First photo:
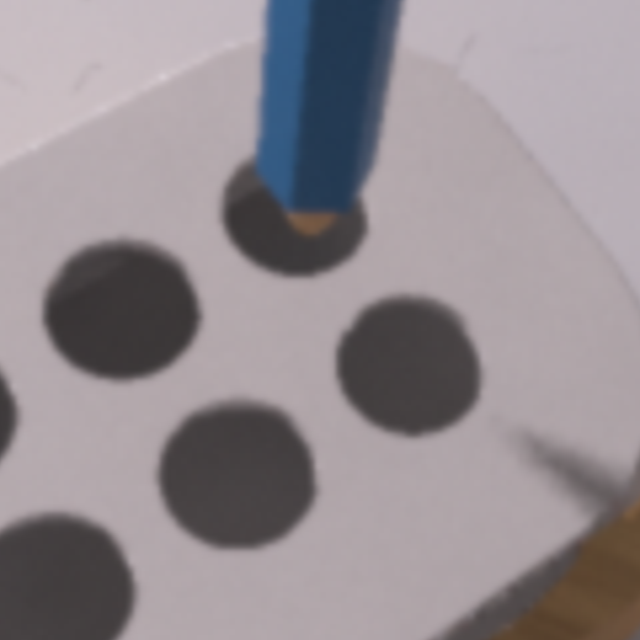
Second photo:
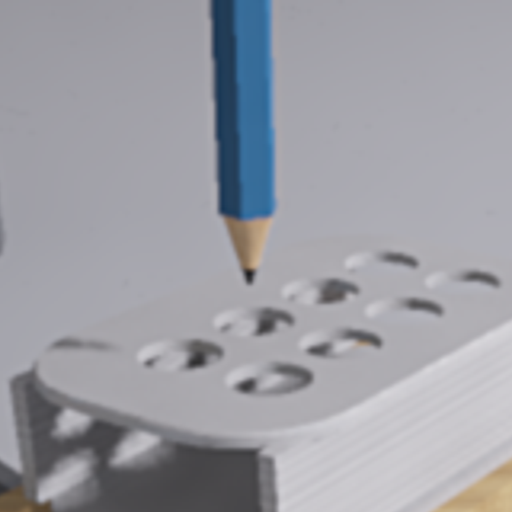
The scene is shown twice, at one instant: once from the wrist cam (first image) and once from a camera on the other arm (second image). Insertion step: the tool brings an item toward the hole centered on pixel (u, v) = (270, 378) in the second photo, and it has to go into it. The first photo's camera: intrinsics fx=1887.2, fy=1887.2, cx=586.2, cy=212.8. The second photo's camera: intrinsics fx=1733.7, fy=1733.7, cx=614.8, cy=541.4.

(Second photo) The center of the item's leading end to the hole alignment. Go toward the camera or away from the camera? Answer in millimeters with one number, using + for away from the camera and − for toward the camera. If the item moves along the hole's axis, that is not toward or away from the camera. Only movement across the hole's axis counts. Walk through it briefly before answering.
The second photo: bottom at (249, 283), hole at (270, 378)
The first photo: bottom at (307, 235), hole at (296, 209)
Let g be the gap along the axis, d the offset away from the second photo's camera, and s the offset to the right in the second photo
s ≈ -2.0 mm
In the second photo it looks 13.9 mm out along the axis: 0.92 g + 0.38 d = 13.9
In the first photo it looks -1.8 mm out along the axis: 0.45 g - 0.89 d + 0.09 s = -1.8
Solving: g = 11.9 mm, d = 7.8 mm
Answer: -7.8
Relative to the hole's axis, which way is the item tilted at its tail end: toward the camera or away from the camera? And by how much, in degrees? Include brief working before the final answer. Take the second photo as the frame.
Bottom at (249, 283)
30 mm back along its center line: (243, 76)
If it were straight, that would be at (235, 75)
The difference has a component of 0.8 px toward the camera
At about 1.7 px/mm, that's 0.8 / 1.7 = 0.5 mm
Its tail end leans asin(0.5 / 30) = 1° that way, so its bottom points away from the camera
Answer: toward, 1°
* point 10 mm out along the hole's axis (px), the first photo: (305, 154)
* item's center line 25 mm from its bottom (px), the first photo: (328, 63)
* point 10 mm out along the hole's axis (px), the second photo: (266, 313)
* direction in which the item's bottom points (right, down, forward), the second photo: [-0.07, 0.88, 0.47]
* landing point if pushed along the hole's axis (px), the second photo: (254, 359)
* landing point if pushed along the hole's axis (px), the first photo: (295, 296)
